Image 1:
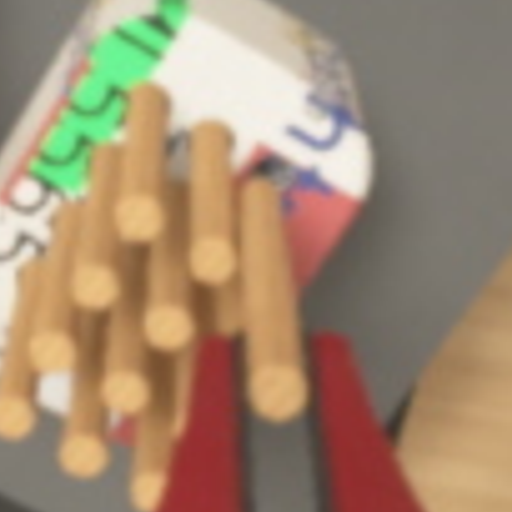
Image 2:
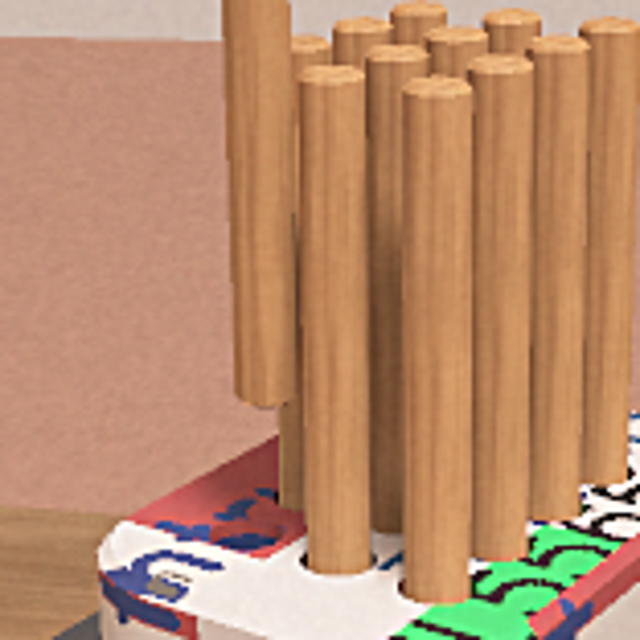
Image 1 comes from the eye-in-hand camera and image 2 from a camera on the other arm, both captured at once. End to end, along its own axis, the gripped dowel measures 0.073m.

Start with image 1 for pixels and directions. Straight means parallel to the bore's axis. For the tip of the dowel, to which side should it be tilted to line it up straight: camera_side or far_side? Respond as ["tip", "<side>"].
["tip", "camera_side"]

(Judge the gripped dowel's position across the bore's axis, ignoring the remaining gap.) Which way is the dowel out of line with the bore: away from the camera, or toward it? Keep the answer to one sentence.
It is out of line toward the camera.

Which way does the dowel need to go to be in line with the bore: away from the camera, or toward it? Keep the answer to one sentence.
It needs to go away from the camera.
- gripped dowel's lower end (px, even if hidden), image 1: (259, 198)
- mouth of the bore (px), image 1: (272, 177)
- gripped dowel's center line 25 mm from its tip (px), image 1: (264, 252)
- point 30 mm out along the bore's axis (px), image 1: (281, 263)
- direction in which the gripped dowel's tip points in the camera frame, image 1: [0.00, -0.33, 0.95]
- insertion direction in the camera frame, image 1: [-0.01, -0.43, 0.90]
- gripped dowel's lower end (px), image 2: (266, 396)
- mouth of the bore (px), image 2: (246, 534)
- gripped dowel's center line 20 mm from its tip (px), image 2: (260, 174)
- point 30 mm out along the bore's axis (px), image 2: (236, 202)
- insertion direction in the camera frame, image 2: [0.03, 0.96, 0.29]
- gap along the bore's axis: 13.7 mm
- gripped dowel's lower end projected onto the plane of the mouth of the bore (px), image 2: (270, 544)
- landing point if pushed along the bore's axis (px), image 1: (256, 162)

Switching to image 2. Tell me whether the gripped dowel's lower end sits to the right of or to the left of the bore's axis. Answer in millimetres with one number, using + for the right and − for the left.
2.0

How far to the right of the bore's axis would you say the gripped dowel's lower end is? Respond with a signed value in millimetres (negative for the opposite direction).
2.0
